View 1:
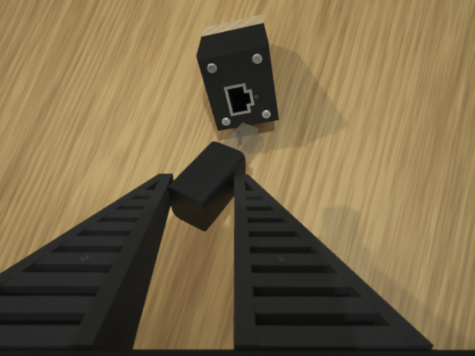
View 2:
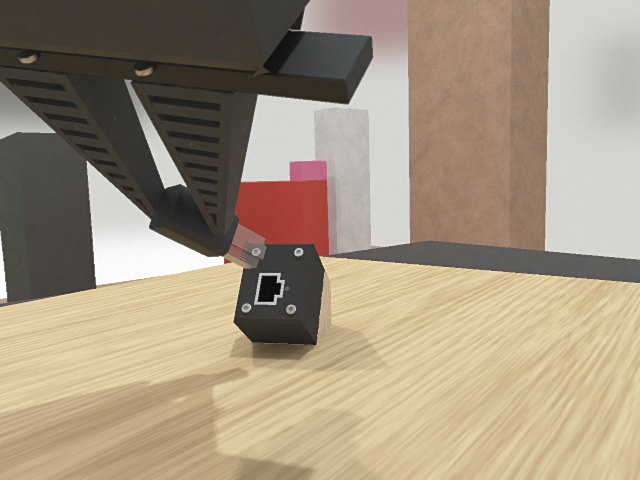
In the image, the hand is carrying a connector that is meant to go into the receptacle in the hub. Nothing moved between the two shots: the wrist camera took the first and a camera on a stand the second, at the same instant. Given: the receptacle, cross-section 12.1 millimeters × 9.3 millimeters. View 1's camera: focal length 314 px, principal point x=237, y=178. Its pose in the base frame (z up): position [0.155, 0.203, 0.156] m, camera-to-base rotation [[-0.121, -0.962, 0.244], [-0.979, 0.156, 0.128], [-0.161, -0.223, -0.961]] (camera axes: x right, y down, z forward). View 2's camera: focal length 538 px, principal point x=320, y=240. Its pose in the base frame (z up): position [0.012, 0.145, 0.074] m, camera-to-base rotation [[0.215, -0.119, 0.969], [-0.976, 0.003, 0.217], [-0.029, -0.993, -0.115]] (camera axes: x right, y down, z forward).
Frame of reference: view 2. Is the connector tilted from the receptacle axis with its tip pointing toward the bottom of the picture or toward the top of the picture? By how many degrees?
3.1° down
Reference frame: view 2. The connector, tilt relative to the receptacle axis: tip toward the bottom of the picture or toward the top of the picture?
Down
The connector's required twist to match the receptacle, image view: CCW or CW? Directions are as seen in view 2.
CCW
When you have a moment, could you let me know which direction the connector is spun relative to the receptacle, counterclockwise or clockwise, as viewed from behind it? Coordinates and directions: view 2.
Clockwise
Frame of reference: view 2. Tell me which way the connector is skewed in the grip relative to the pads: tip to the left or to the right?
Right
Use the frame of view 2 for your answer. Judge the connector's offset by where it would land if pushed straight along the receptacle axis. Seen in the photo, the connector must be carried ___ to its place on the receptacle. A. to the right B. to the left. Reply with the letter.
B
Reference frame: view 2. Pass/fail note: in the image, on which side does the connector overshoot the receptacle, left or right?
Right
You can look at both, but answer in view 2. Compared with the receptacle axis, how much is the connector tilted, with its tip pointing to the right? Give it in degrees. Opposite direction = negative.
31.8
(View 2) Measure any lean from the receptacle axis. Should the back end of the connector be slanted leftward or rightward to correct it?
It should be slanted rightward.
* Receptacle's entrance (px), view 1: x=237, y=100
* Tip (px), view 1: x=250, y=137
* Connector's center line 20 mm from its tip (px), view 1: x=221, y=171
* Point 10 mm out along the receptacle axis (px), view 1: x=237, y=111
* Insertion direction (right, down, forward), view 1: [0.00, -0.65, 0.76]
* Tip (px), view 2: x=255, y=253
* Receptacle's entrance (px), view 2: x=267, y=288
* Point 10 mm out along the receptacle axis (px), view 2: x=260, y=278
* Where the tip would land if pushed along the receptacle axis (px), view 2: x=278, y=288
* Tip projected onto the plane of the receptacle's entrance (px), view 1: x=247, y=98
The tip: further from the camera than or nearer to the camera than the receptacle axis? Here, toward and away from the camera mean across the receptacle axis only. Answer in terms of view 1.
Nearer
